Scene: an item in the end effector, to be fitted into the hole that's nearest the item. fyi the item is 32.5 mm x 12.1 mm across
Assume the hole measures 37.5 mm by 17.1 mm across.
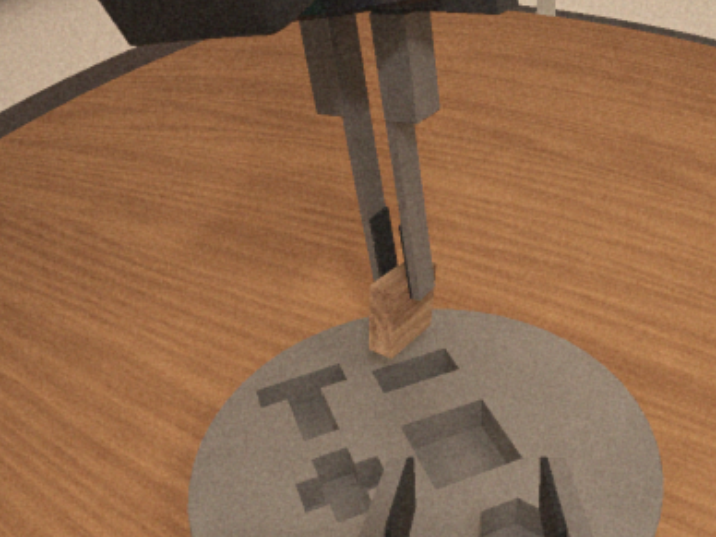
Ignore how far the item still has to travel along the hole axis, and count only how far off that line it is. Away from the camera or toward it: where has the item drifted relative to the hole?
Away from it

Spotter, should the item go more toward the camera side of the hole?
Yes

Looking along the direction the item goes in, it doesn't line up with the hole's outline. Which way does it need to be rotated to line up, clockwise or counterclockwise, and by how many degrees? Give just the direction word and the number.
clockwise 35

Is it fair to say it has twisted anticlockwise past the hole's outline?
Yes

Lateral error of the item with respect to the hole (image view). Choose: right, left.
Left

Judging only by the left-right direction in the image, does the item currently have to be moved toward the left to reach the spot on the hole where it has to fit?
No

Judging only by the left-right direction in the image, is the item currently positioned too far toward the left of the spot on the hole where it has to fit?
Yes

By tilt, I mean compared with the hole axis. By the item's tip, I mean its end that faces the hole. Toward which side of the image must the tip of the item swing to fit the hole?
Right

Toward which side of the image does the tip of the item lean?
Left
